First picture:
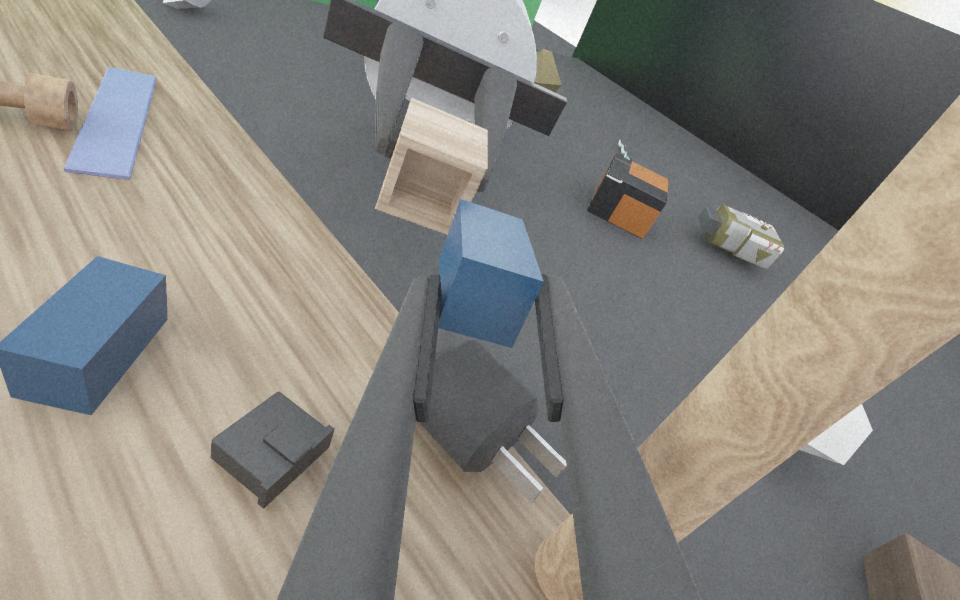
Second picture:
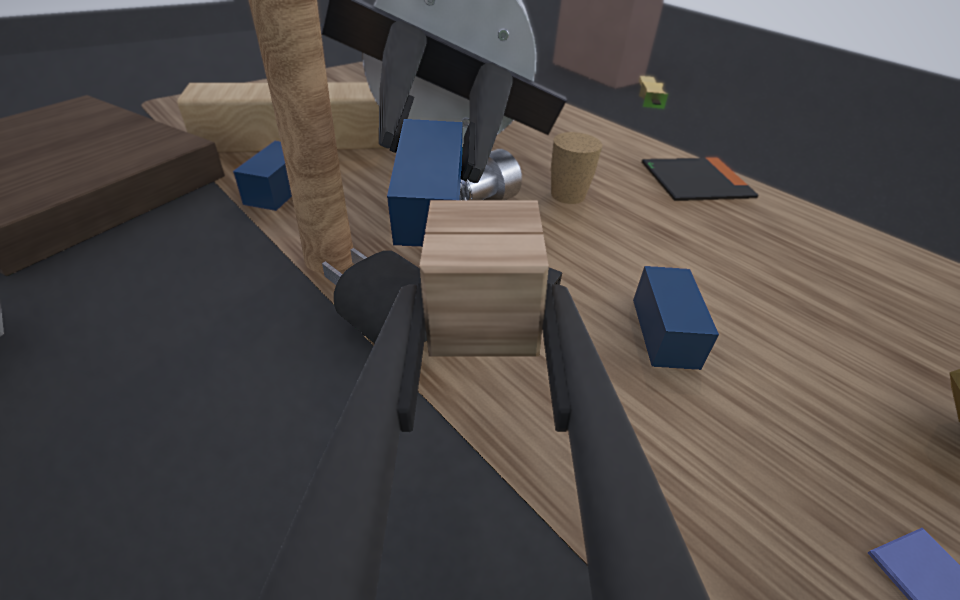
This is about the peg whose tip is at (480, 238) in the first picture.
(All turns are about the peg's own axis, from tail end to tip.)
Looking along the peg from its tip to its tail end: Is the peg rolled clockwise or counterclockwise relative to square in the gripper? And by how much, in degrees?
20° counterclockwise
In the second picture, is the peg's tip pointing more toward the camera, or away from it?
toward
